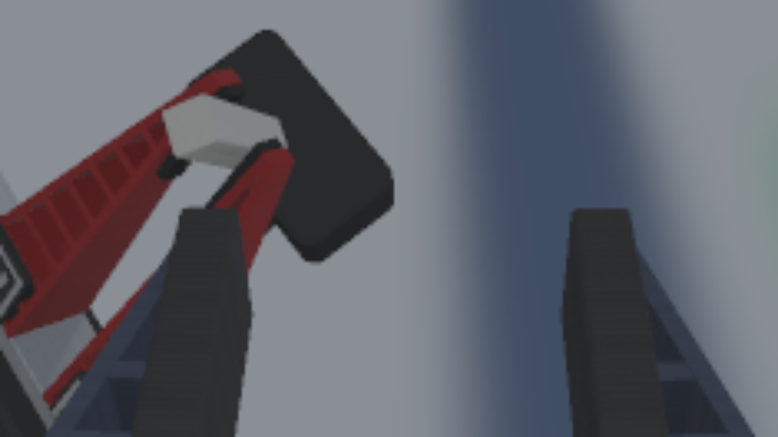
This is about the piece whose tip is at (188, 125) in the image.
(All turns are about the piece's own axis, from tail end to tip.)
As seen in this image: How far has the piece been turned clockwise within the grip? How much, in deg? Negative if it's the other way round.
17
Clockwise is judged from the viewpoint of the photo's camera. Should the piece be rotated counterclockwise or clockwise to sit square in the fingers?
Counterclockwise
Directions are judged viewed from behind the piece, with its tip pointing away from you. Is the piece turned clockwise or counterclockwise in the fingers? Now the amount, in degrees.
Counterclockwise, 17°
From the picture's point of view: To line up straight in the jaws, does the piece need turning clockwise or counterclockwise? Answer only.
Counterclockwise
